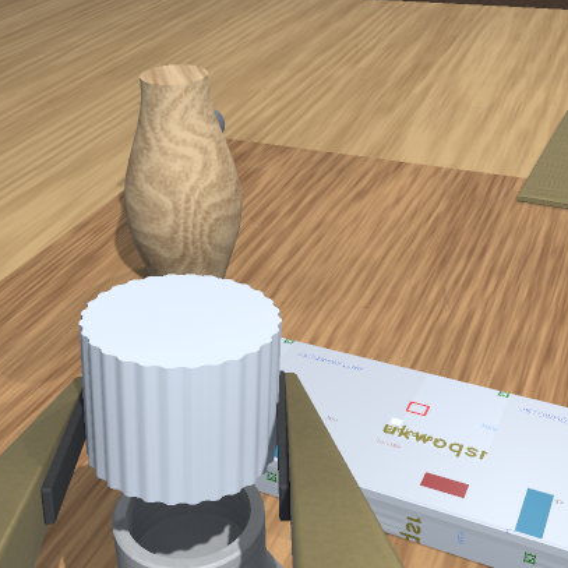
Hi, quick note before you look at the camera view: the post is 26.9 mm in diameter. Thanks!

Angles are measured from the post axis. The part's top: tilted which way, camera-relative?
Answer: Away from the camera.
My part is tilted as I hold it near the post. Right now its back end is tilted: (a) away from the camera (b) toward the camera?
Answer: a
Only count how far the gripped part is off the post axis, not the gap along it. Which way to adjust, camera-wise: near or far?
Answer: Far.
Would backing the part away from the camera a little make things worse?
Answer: No
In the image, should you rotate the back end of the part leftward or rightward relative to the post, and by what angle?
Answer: Leftward, 4°
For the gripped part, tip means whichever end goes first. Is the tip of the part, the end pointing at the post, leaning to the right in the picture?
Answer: No
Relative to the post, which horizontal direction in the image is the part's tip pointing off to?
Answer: Left
